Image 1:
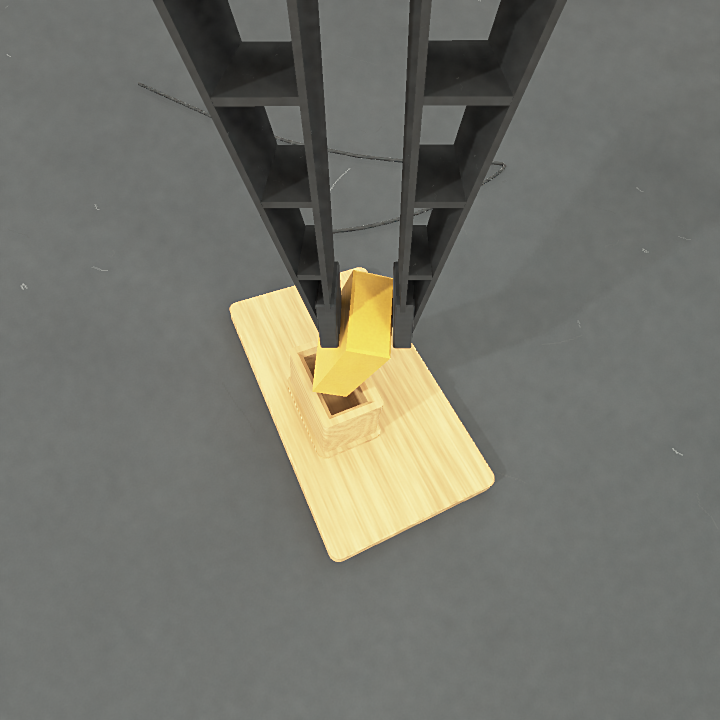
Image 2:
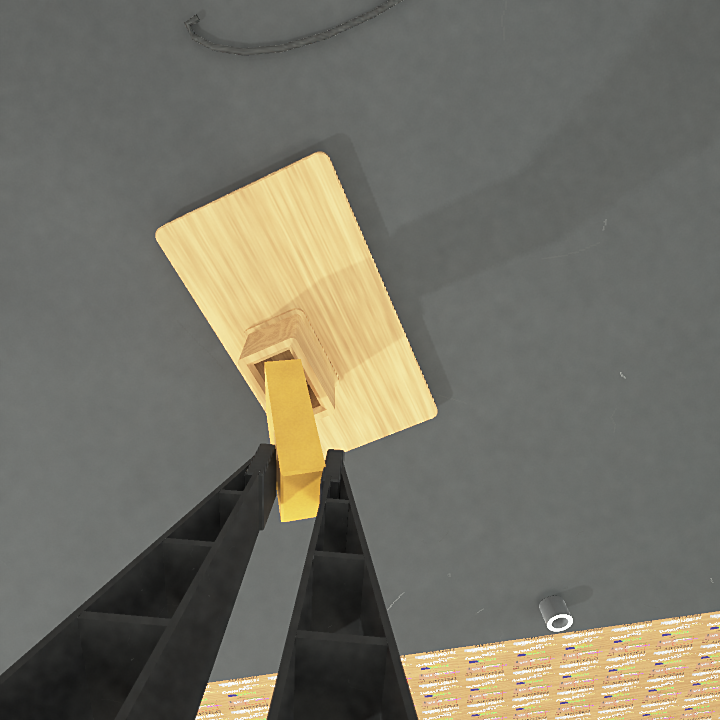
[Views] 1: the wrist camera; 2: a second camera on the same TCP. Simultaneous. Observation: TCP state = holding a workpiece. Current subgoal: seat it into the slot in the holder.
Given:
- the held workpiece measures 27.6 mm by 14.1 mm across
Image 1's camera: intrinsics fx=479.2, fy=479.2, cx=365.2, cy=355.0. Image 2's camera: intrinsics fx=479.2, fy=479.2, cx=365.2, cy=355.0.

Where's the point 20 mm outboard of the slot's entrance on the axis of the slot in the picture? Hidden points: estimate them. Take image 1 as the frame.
(337, 349)
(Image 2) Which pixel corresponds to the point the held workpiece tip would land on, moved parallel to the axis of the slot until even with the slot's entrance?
(283, 379)
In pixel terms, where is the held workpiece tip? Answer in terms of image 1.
(332, 362)
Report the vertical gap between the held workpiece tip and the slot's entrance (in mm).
5
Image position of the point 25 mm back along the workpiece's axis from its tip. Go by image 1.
(348, 342)
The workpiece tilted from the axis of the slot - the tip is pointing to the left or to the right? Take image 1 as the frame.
Left
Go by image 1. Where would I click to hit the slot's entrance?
(335, 376)
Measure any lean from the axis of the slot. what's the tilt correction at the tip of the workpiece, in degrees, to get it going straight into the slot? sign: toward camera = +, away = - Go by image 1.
+14°
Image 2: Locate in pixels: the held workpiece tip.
(282, 384)
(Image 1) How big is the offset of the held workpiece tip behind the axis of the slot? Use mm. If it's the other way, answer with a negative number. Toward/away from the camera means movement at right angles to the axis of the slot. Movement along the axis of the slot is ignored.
+4
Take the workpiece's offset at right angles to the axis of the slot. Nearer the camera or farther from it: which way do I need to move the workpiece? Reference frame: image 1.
Nearer the camera.
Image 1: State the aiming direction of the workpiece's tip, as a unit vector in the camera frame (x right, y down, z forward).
[-0.30, 0.30, 0.91]
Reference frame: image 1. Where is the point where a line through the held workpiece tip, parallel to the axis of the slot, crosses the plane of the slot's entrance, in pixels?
(331, 368)
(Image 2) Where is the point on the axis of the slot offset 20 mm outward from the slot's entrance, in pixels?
(283, 414)
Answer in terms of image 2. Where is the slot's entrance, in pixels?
(287, 387)
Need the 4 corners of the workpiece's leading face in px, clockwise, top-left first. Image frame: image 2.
(266, 362), (298, 359), (297, 405), (267, 408)
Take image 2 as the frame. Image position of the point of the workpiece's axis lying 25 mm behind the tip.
(290, 430)
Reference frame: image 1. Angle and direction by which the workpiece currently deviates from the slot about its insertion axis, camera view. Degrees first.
27° clockwise
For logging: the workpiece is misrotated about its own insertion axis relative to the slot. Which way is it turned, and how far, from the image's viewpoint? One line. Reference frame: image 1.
clockwise 27 degrees
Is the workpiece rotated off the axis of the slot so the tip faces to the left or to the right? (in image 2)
Left
